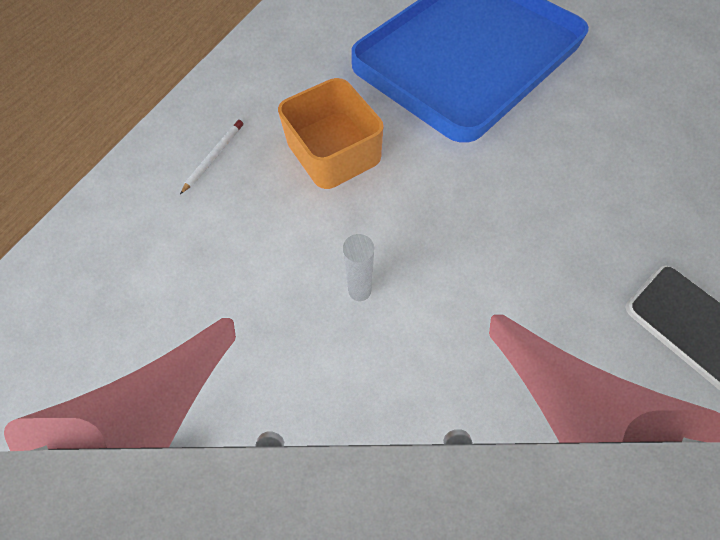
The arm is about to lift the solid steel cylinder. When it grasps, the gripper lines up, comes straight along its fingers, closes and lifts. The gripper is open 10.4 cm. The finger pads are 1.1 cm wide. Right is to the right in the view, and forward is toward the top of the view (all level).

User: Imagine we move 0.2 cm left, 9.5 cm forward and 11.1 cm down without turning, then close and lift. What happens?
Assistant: It's held firmly, and lifts cleanly.

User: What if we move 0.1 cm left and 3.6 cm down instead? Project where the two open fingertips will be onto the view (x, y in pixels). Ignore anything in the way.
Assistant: (257, 343) and (462, 341)

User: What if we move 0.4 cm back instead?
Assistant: (233, 337) and (491, 334)

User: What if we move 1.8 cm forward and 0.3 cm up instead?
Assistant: (237, 284) and (486, 281)

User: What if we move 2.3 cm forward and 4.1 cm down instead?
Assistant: (267, 304) and (457, 301)
